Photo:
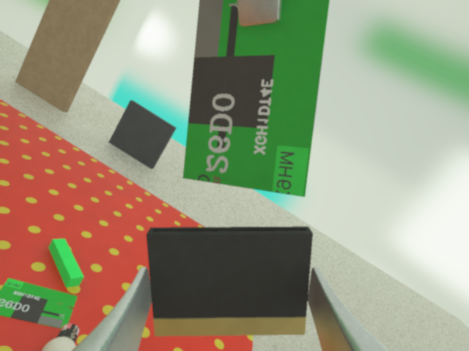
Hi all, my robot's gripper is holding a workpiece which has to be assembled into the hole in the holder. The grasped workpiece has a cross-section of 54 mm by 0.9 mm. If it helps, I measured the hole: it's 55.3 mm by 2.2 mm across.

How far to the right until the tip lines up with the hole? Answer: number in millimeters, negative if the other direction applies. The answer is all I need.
-3
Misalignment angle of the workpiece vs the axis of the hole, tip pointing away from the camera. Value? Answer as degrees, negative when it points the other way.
-11
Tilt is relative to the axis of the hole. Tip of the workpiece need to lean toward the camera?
No
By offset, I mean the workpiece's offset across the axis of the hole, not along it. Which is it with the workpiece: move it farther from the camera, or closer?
Move it closer to the camera, 19 mm.
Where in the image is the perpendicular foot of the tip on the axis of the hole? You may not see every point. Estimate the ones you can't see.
x=229, y=203
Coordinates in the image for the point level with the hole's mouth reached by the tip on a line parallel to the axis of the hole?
x=238, y=209
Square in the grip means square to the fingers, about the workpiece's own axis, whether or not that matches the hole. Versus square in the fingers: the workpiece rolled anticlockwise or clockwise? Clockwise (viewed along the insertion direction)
Anticlockwise
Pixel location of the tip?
x=238, y=186
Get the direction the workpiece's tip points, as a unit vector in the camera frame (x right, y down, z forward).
[-0.10, 0.99, 0.07]
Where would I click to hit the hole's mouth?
x=229, y=229
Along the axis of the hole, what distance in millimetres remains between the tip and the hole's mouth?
10 mm
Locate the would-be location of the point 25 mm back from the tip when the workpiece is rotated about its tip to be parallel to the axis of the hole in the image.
x=239, y=126
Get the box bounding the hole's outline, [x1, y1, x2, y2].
[152, 227, 306, 231]
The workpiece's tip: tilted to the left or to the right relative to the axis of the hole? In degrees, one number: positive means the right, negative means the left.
-6
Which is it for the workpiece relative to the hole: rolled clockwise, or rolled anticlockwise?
Clockwise
